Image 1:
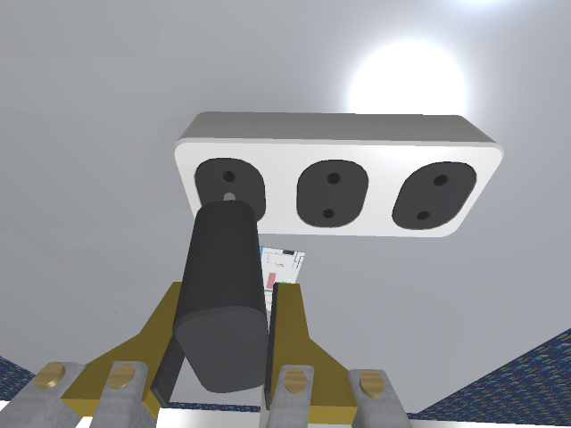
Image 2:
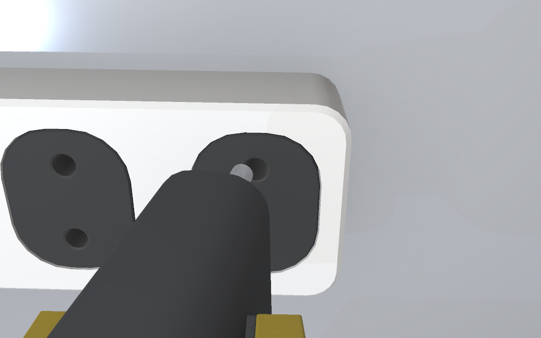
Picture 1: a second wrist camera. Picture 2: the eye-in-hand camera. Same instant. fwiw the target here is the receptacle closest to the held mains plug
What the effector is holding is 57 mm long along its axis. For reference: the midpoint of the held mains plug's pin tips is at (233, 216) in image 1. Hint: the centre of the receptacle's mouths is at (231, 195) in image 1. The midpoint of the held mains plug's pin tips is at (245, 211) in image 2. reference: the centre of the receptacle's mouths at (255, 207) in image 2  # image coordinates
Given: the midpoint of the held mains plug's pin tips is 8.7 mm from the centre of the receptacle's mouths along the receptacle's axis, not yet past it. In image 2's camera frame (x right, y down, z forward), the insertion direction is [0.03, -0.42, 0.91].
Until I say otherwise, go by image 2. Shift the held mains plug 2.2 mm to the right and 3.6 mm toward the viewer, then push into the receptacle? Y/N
No. That move goes the wrong way. Tilt the held mains plug's rear end 10 degrees to the right and 6 degrees toward the viewer, pivoting on its tip. Shift the held mains plug 2.2 mm to the right and 3.6 mm away from the viewer. Then push it straight in.
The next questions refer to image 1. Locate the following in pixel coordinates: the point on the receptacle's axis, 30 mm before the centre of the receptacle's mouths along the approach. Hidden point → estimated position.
(215, 249)
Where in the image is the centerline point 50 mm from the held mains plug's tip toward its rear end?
(230, 332)
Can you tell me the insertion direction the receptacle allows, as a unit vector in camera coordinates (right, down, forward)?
[0.03, -0.67, 0.75]
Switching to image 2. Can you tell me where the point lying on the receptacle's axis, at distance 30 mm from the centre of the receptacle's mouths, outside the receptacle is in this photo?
(246, 291)
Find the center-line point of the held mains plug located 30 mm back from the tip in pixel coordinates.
(198, 314)
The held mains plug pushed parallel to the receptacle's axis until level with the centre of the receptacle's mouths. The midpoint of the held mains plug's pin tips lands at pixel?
(247, 192)
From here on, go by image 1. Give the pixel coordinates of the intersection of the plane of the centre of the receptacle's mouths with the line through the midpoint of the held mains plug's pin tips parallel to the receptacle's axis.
(236, 202)
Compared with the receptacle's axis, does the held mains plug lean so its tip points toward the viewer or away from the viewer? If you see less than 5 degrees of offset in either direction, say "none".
Away
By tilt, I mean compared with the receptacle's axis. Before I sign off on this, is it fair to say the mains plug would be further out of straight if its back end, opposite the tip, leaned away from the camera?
No
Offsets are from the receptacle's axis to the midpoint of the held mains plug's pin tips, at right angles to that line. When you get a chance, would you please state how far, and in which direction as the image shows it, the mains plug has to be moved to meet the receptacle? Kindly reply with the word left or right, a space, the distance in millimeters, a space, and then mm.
left 3.0 mm
